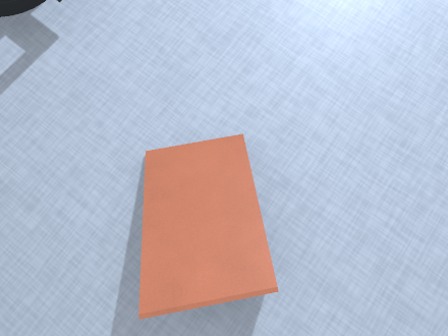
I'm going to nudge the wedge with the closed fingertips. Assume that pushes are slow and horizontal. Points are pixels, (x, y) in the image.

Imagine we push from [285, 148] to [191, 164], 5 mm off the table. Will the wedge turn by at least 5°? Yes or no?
Yes
